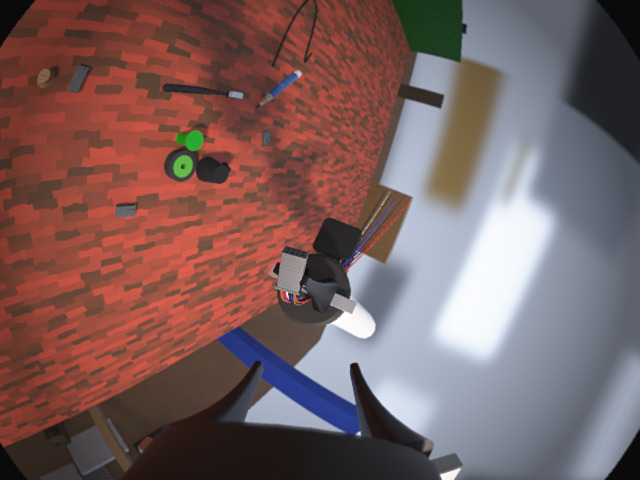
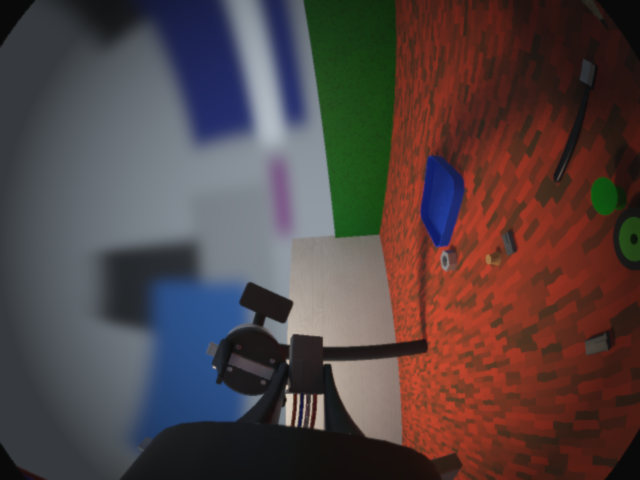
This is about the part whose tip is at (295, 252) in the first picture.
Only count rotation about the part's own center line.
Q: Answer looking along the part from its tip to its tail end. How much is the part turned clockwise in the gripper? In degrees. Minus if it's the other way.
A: -16
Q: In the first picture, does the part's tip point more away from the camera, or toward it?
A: toward
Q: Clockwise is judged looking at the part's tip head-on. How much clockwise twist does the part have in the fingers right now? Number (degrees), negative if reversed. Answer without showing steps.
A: -16
